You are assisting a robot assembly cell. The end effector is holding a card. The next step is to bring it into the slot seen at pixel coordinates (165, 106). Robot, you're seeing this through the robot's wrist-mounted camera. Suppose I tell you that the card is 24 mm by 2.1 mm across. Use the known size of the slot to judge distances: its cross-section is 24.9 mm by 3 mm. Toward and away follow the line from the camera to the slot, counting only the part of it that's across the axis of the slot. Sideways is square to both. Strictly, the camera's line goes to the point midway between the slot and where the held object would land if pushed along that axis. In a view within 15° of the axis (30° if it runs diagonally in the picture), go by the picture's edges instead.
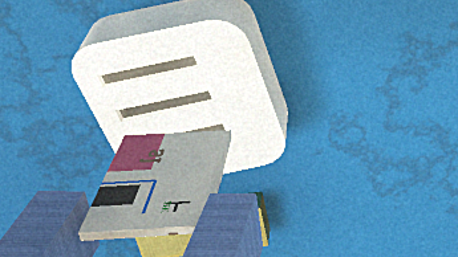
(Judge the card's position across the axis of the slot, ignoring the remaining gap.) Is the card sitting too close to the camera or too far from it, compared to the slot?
Too close
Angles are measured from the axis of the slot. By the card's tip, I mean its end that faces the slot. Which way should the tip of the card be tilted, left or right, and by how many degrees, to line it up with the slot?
Left, 2 degrees
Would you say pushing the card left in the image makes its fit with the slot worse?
No
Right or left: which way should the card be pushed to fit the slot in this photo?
It should be pushed to the left.
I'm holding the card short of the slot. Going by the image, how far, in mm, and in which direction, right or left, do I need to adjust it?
5.3 mm, left
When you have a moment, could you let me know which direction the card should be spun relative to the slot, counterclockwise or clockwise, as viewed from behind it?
Counterclockwise
